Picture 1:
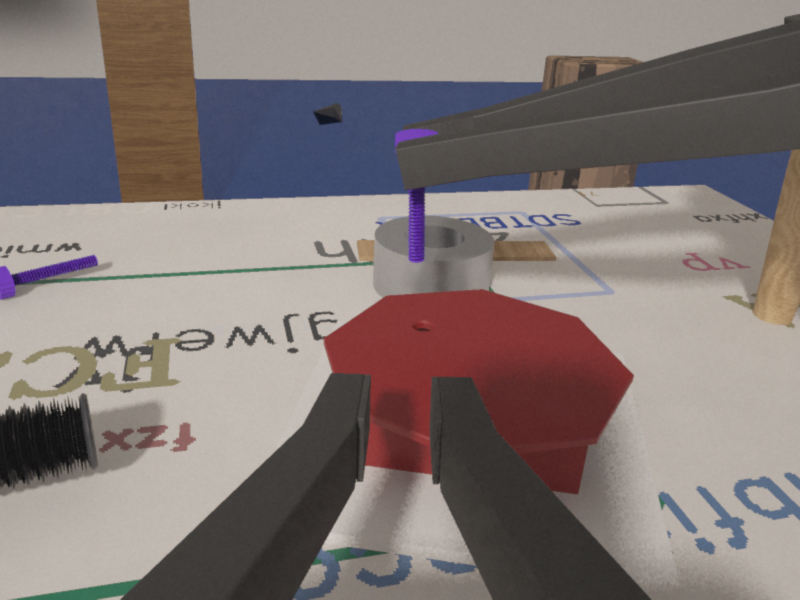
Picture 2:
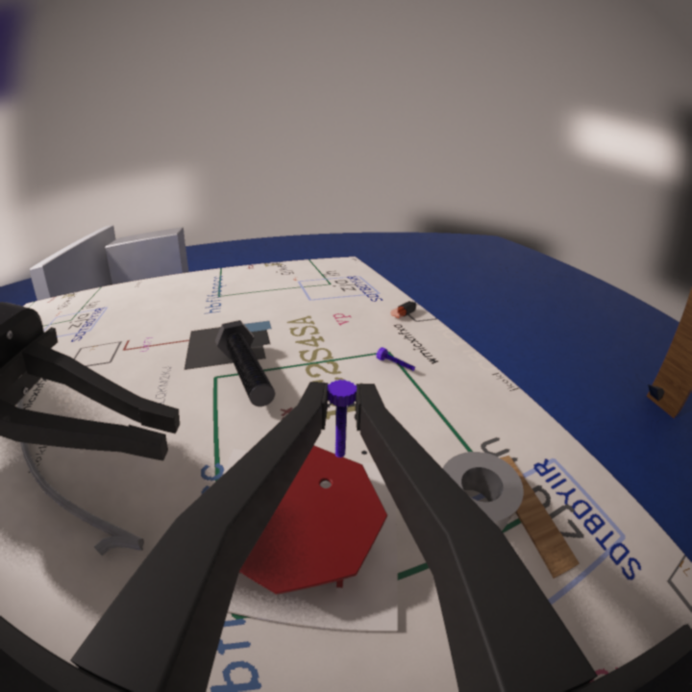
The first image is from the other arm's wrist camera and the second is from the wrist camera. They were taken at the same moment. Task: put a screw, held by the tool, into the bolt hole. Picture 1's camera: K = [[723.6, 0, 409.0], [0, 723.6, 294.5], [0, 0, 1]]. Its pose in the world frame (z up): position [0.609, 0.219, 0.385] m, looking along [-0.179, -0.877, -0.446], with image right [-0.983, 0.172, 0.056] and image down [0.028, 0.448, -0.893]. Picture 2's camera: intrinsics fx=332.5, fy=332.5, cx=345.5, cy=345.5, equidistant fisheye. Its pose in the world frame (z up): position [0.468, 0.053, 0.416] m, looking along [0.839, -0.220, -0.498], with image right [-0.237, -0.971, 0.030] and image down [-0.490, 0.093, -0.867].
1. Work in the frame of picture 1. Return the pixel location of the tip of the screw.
[416, 259]
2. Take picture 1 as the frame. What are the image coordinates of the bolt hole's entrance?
[423, 325]
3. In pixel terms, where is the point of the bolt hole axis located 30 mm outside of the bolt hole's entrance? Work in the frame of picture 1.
[430, 232]
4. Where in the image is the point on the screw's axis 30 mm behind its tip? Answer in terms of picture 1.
[417, 160]
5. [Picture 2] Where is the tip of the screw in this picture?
[340, 454]
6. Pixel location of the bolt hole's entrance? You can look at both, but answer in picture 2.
[325, 482]
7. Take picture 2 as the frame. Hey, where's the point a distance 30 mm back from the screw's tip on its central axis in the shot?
[341, 402]
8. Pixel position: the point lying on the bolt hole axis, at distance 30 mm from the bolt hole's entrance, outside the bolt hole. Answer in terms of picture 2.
[325, 441]
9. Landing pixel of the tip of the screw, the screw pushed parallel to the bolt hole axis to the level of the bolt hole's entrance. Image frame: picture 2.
[339, 477]
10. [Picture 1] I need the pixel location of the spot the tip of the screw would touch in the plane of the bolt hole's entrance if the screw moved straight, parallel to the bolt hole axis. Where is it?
[412, 314]
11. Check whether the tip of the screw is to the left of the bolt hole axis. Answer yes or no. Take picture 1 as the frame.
yes
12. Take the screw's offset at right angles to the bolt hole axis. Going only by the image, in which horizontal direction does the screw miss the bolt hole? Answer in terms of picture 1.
Leftward
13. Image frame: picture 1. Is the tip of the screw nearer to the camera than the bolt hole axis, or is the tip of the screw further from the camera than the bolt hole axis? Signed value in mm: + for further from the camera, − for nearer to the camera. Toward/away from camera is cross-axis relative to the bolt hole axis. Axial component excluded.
+6.9
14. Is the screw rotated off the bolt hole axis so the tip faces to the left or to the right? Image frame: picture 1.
right
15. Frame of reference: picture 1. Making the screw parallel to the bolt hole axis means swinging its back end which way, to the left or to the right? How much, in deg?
right, 3°
